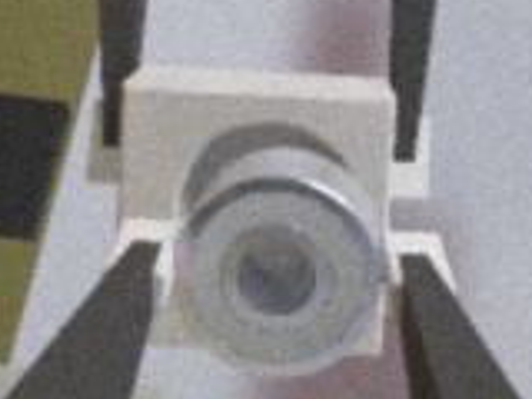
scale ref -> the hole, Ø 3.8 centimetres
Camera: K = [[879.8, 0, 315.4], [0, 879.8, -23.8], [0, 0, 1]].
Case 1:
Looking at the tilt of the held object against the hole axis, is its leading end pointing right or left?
Right
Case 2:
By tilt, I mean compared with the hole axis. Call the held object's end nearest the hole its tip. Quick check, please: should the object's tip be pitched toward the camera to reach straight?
No
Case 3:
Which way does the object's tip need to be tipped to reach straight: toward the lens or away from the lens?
Away from the lens, by 4.2°.
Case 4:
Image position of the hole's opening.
(267,213)
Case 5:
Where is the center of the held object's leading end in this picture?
(284,241)
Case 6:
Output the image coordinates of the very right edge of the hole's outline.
(355,219)
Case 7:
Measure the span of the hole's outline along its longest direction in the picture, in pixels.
178
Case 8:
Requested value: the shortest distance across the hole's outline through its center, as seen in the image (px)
175
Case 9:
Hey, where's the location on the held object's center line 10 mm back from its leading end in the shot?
(279,263)
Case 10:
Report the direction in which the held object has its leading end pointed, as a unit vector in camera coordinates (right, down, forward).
[0.06, -0.10, 0.99]
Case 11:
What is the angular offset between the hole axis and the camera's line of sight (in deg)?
17.0
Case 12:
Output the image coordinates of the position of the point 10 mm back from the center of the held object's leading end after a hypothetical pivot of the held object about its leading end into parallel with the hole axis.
(283,259)
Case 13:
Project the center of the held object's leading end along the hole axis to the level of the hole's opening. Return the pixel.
(285,214)
